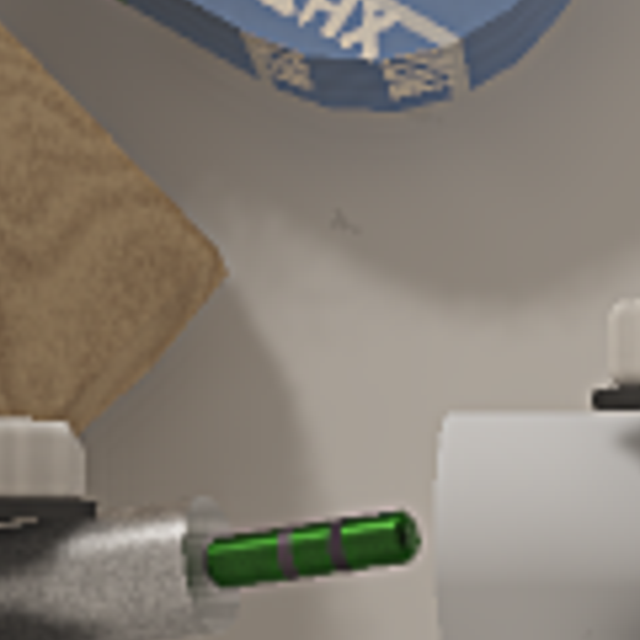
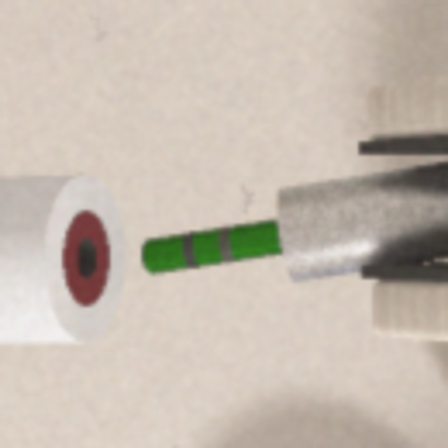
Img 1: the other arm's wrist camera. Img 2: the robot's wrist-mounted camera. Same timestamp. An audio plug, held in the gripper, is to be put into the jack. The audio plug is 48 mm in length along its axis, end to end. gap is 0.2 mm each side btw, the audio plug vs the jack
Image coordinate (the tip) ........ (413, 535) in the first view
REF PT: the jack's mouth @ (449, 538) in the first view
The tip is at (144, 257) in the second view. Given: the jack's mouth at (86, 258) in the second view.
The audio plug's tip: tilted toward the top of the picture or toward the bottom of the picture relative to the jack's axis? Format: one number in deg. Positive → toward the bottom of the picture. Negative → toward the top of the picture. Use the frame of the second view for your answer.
8
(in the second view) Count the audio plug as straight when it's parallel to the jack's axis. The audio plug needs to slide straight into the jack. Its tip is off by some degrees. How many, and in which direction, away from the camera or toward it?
12 degrees, toward the camera.
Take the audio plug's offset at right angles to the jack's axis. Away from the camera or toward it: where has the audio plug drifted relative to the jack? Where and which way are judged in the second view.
Away from it
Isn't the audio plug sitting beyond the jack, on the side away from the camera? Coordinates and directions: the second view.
Yes
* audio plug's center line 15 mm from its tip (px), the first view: (198, 566)
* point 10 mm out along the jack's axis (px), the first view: (289, 538)
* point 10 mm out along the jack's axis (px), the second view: (185, 256)
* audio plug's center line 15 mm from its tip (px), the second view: (298, 233)
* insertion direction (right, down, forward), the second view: [-0.95, 0.03, 0.30]
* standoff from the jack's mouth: 3.0 mm
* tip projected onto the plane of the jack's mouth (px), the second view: (115, 258)
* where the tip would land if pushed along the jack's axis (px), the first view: (460, 535)
